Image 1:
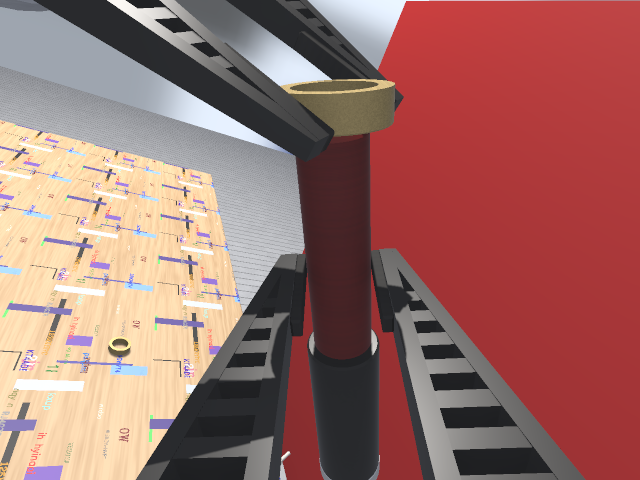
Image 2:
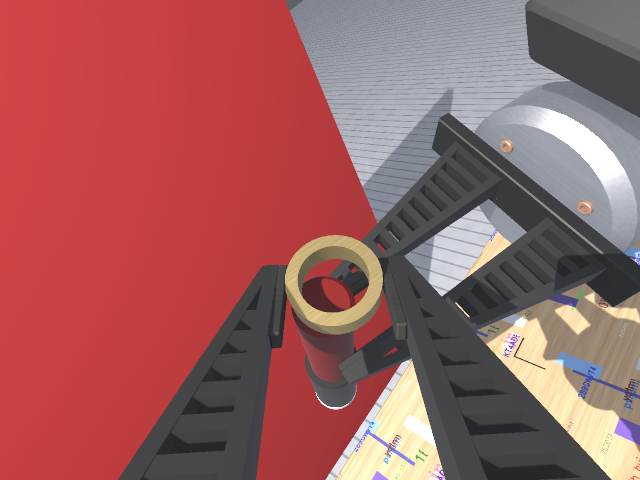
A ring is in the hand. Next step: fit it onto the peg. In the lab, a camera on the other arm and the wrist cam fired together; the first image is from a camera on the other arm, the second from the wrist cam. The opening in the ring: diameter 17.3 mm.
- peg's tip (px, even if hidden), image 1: (331, 125)
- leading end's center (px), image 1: (335, 123)
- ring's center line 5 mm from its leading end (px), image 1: (334, 98)
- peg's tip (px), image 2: (323, 303)
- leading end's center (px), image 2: (335, 289)
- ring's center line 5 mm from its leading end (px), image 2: (333, 281)
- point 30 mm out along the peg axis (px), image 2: (314, 248)
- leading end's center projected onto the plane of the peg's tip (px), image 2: (335, 291)
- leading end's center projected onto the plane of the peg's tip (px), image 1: (335, 131)
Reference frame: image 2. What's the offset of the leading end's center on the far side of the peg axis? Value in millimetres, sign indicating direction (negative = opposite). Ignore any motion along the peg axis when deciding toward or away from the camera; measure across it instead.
3
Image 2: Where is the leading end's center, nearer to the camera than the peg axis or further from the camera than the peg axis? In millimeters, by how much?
3 mm further
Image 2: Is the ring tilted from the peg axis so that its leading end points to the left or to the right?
right
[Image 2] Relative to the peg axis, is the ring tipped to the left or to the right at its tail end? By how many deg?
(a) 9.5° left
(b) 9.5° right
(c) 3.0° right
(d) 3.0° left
d
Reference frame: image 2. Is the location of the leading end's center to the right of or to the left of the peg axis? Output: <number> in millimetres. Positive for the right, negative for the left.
4
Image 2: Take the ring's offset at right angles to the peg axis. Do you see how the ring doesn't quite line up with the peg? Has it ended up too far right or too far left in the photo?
It's ended up too far right.
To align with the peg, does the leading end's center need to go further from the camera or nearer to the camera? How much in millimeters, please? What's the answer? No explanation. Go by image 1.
5 mm further
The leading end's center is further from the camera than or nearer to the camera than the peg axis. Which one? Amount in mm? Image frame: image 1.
5 mm nearer
